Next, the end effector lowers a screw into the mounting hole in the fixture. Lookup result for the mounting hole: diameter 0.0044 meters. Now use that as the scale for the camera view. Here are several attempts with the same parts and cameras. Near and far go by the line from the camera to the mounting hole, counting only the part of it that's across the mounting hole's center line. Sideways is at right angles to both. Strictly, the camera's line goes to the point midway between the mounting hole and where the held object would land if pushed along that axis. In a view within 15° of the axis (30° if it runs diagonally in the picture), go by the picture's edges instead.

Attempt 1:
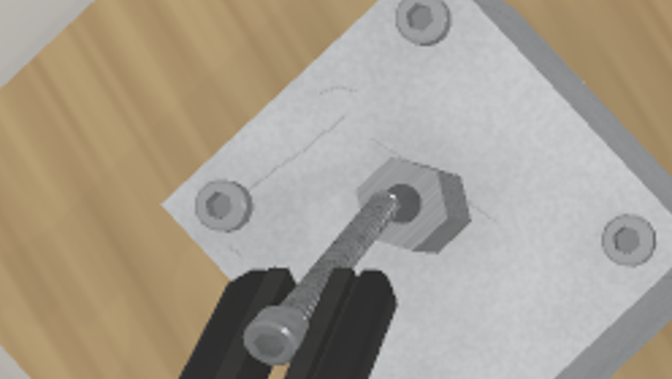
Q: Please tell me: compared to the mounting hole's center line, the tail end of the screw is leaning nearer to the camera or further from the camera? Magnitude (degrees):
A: 7° nearer

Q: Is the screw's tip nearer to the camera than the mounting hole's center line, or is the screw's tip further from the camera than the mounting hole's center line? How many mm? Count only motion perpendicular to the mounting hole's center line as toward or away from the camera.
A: 1.6 mm nearer

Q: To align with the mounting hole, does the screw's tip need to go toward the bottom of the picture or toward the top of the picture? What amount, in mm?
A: 0.2 mm up

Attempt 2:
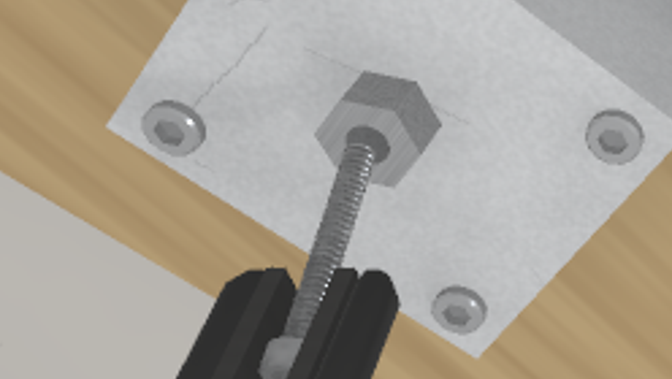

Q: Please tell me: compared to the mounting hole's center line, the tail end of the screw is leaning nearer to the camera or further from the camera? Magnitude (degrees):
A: 13° further

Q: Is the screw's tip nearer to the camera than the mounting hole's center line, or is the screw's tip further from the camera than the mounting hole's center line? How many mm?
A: 0.2 mm nearer

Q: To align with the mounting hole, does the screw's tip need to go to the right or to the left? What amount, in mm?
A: 0.1 mm right

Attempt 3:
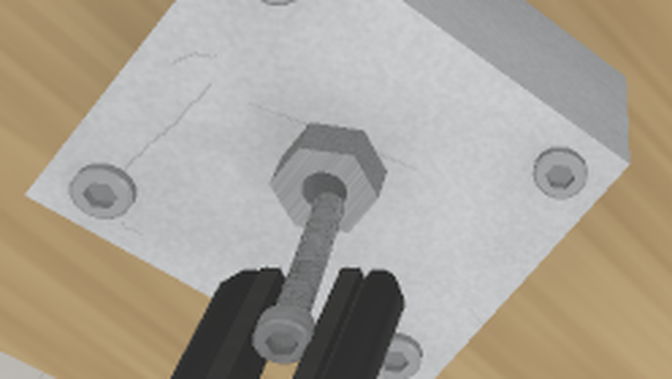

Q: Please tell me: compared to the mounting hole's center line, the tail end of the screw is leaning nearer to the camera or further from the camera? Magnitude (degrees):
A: 1° nearer

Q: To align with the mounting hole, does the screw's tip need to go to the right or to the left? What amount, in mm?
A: 1.0 mm left
